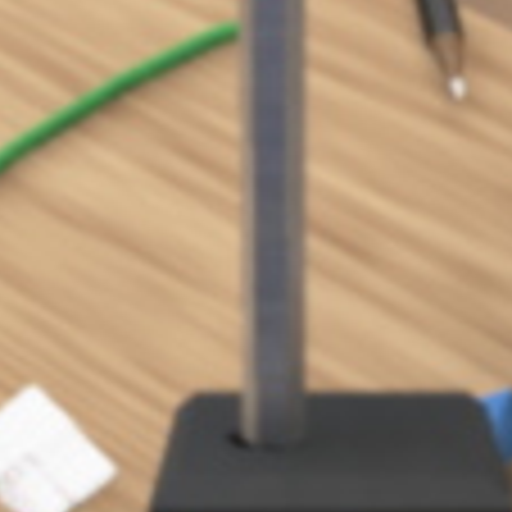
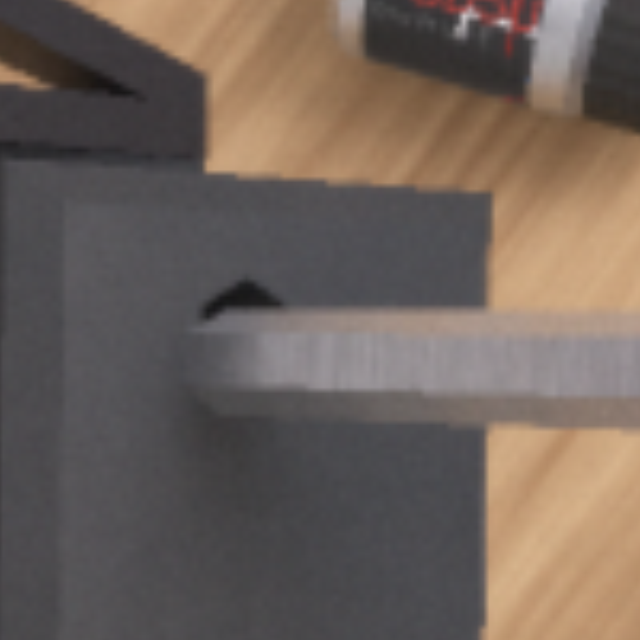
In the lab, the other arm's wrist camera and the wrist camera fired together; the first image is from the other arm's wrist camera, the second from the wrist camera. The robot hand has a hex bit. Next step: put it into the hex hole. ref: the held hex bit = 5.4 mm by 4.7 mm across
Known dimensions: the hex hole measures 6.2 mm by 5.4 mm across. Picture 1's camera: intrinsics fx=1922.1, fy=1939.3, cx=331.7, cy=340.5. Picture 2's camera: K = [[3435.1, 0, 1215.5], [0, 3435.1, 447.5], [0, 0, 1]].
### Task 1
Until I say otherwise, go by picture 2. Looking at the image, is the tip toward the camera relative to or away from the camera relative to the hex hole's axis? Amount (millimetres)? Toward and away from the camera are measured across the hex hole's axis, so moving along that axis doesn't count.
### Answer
1.6 mm toward
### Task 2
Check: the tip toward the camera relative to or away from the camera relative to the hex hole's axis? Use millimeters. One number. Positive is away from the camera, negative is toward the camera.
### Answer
-1.6
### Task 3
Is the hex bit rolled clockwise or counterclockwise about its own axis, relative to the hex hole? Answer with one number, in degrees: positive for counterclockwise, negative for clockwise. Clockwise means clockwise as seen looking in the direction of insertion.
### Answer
-4.1
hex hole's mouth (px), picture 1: [258, 438]
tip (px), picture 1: [274, 442]
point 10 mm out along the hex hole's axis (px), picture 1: [257, 324]
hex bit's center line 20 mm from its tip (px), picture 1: [272, 208]
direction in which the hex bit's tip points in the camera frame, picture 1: [0.00, 0.97, 0.24]
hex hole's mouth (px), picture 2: [246, 336]
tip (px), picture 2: [220, 362]
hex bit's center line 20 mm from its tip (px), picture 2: [465, 367]
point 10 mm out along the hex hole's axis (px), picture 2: [363, 337]
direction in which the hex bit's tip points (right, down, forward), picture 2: [-0.77, -0.03, 0.64]
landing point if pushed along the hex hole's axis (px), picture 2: [218, 362]
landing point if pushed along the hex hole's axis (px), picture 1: [274, 443]
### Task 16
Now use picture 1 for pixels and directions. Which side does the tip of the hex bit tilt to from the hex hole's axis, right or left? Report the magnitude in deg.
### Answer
0.0°
